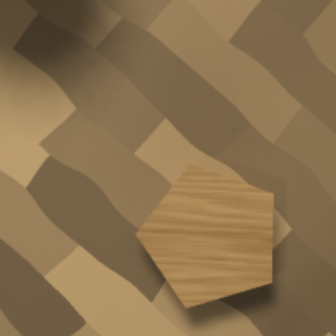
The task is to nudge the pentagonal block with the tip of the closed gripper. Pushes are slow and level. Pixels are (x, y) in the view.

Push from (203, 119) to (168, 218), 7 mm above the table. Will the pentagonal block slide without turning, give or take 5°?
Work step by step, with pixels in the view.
In the view, it goes mostly down.
The center of mass is at (210, 236).
The push's line passes left of the center of mass.
Pushing down, left of the center of mass, turns it counterclockwise.
Answer: No
